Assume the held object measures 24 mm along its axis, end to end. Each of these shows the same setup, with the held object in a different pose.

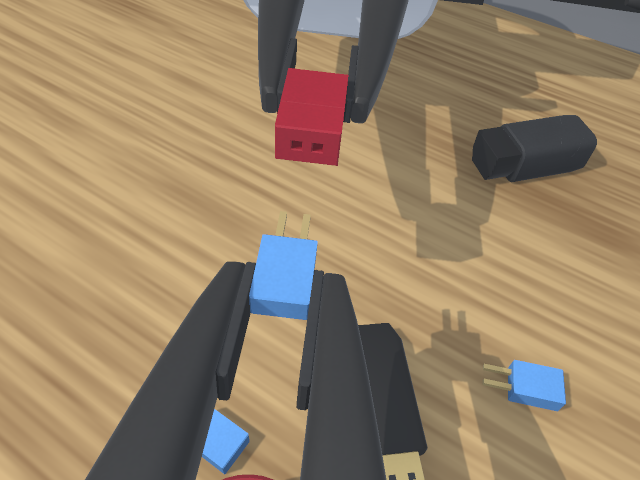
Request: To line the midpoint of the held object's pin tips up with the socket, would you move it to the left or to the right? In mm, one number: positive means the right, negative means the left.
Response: 0.0

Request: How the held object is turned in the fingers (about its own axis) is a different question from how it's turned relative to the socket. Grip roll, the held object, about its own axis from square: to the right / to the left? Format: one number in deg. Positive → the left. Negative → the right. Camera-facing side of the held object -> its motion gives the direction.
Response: 0

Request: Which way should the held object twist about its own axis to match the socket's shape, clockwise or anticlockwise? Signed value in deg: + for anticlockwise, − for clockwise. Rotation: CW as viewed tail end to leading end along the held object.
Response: 0
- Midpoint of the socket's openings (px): [307, 147]

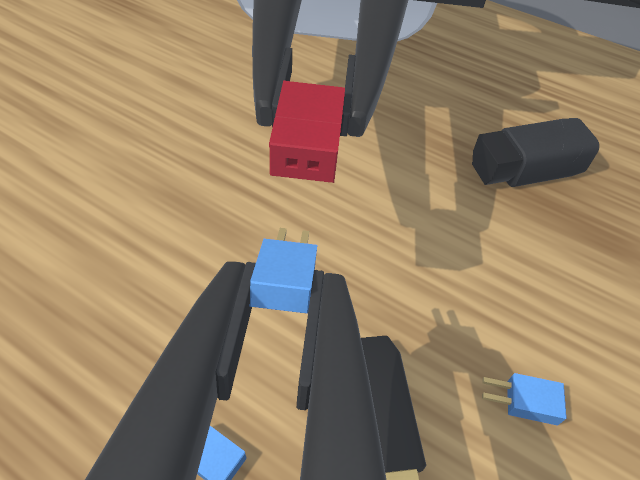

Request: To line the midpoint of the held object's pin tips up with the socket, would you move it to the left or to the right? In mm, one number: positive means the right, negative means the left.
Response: -0.7

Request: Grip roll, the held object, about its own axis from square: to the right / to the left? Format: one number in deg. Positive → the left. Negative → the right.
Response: 0

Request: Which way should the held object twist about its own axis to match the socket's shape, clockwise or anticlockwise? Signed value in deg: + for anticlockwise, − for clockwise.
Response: 0
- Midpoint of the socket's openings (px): [302, 164]

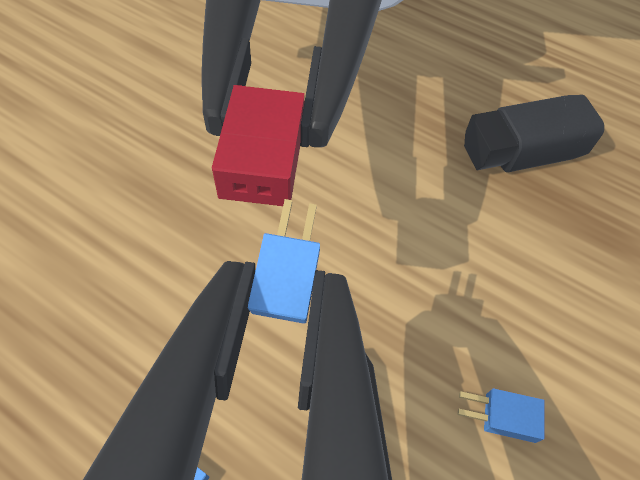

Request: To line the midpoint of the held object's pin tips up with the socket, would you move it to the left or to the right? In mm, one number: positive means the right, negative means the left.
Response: -10.3

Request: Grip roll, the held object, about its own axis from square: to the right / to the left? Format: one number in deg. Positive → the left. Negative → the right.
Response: 0

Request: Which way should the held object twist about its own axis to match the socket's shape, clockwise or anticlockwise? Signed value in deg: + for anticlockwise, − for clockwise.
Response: 0
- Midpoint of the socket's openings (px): [252, 189]

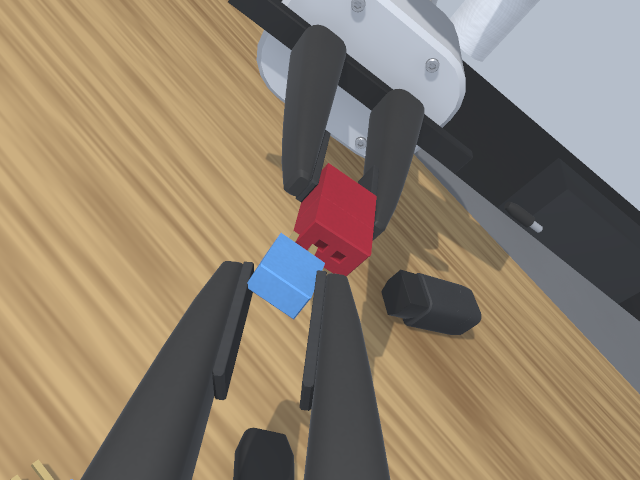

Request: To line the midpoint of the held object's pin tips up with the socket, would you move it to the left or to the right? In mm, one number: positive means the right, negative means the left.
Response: 6.2

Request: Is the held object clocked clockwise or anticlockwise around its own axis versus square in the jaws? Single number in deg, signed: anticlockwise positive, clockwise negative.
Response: -28

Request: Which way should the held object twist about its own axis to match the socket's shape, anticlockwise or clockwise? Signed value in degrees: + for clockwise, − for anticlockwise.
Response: 5
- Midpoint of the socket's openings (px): [329, 251]

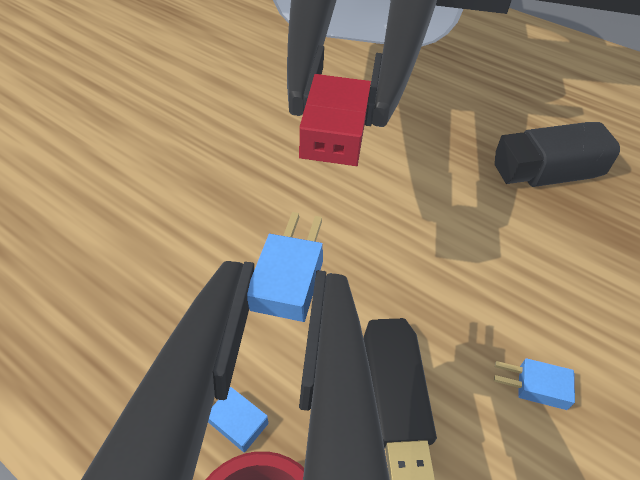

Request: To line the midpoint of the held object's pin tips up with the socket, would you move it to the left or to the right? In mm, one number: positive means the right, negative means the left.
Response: 1.4

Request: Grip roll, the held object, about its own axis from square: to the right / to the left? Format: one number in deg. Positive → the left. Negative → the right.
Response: 5

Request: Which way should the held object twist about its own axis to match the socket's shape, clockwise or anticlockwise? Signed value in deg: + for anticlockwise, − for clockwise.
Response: -4
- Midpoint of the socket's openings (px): [329, 148]

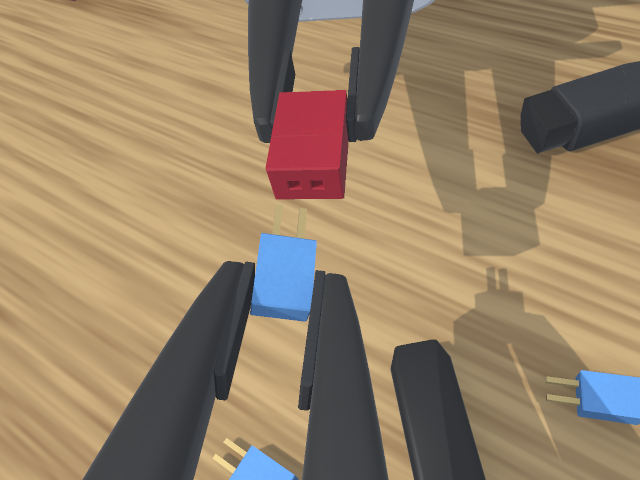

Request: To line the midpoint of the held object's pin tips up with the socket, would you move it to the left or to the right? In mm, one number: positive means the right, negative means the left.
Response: 2.4

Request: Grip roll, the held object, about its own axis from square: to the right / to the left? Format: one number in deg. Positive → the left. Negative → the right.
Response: -7

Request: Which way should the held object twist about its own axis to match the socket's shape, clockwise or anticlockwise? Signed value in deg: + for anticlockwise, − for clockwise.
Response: 17
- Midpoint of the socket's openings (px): [305, 185]

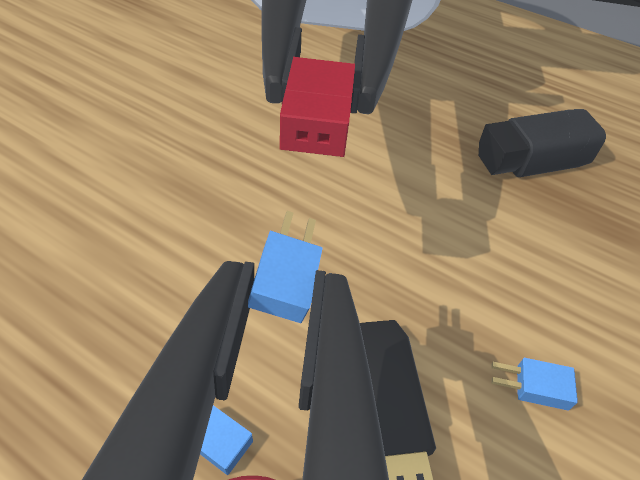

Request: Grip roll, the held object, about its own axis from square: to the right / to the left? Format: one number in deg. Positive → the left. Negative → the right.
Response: -13

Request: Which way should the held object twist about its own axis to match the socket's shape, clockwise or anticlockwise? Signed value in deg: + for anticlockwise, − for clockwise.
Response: 13
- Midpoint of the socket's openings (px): [313, 137]

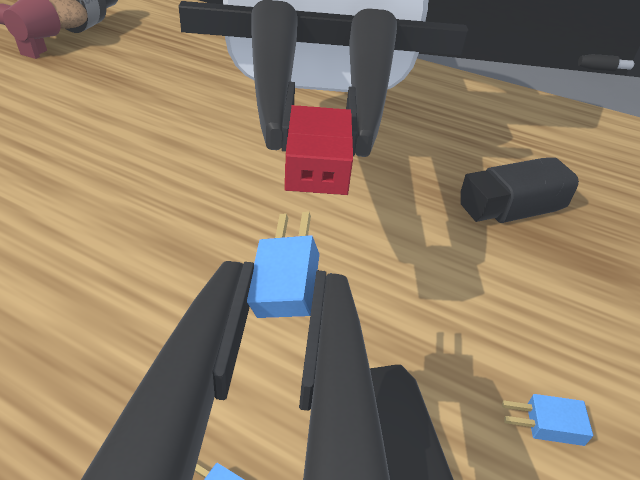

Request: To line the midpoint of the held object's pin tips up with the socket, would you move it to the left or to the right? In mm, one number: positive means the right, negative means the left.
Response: 4.5

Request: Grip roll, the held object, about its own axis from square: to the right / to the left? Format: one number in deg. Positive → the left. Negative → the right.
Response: 17

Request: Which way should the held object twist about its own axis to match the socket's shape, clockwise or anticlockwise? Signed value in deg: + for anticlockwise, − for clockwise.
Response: -17
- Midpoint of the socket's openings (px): [317, 176]
